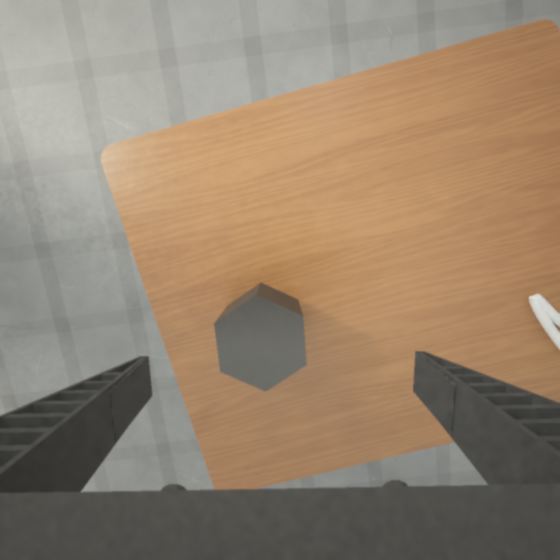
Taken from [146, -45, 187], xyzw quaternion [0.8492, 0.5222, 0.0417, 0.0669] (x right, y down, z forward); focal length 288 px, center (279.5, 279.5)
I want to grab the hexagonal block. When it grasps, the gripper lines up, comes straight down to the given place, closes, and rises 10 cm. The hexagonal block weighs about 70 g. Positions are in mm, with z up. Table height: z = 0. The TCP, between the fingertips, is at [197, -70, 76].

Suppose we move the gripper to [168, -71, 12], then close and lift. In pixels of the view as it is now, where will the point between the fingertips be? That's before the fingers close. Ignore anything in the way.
[258, 286]

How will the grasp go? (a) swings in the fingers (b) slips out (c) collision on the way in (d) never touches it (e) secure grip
b

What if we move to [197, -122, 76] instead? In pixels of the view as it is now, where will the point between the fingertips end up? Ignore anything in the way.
[171, 426]

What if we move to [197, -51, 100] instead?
[333, 384]

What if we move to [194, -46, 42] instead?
[319, 317]

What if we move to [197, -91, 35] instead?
[247, 354]

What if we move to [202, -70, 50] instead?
[286, 357]

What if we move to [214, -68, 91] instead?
[308, 428]

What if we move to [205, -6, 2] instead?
[373, 288]

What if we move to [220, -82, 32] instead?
[280, 379]
